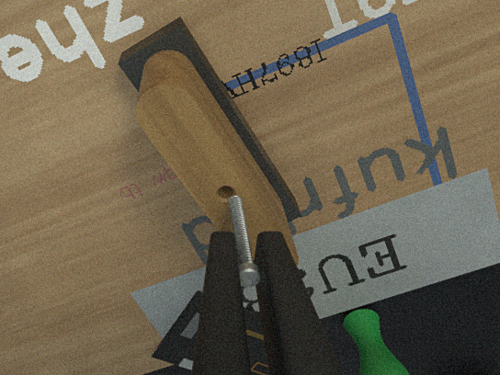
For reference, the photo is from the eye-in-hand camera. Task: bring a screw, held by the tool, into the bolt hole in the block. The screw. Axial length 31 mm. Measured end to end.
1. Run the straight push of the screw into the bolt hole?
No. Move the screw 0.3 cm to the left and 0.2 cm toward the viewer. Then push it straight in.

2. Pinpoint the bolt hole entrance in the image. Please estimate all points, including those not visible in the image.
(225, 193)

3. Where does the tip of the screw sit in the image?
(235, 200)

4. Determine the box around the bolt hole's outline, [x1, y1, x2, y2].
[218, 187, 233, 200]

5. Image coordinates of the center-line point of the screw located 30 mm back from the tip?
(247, 275)

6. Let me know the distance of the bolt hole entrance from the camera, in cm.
14.8 cm

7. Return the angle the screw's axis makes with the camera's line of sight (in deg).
38°

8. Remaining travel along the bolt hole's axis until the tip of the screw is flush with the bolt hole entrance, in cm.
0.2 cm

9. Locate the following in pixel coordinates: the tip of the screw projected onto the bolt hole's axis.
(226, 197)

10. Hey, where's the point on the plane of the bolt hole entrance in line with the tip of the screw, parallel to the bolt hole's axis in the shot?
(234, 197)
